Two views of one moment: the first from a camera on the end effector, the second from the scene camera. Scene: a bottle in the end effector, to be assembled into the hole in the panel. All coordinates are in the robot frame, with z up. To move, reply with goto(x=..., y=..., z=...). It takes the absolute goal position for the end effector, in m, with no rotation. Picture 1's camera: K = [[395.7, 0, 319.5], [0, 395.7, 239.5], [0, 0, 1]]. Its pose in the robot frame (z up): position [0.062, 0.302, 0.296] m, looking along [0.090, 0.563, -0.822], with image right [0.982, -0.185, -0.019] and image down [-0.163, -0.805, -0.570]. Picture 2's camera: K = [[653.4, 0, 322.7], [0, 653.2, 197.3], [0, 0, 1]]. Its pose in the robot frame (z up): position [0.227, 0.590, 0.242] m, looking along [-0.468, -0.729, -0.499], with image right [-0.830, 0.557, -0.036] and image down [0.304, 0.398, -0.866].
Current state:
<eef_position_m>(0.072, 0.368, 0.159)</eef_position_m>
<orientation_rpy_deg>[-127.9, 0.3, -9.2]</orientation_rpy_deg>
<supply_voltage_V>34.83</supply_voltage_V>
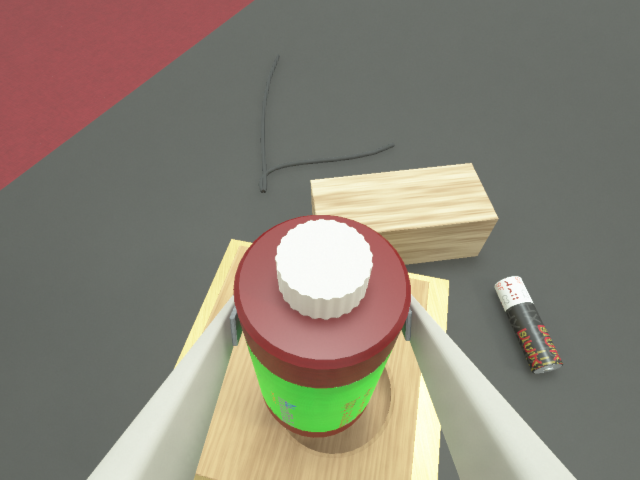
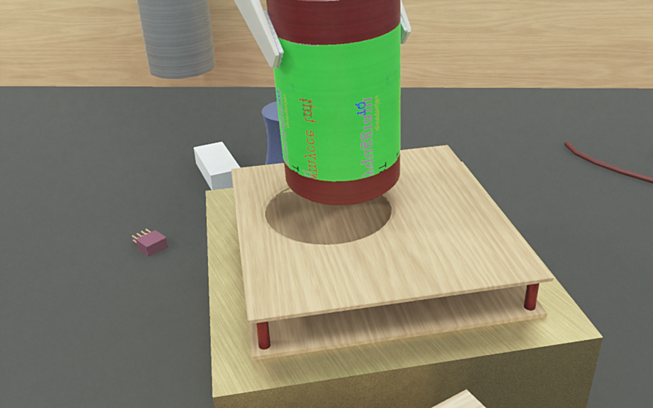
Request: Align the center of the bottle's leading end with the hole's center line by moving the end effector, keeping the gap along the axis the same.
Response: goto(x=0.080, y=0.366, z=0.159)
